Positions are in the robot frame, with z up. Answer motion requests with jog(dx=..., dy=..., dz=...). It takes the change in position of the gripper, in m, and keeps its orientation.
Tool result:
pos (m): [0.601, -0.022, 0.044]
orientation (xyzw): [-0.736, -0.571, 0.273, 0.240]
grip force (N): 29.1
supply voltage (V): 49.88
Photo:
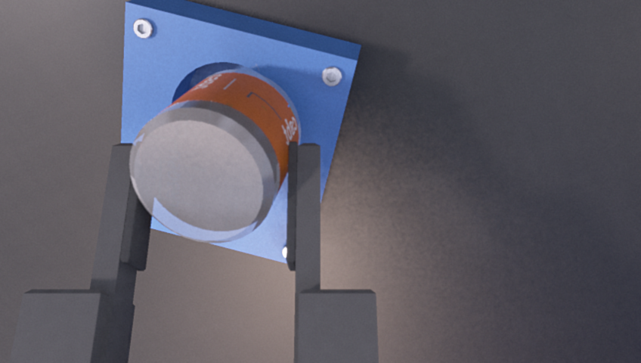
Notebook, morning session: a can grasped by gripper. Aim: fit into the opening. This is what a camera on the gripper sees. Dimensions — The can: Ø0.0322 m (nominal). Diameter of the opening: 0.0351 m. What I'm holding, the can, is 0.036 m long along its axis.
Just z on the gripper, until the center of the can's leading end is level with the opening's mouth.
jog(dx=0.000, dy=0.000, dz=-0.007)

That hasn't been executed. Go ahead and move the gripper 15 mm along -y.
jog(dx=0.000, dy=-0.015, dz=0.000)
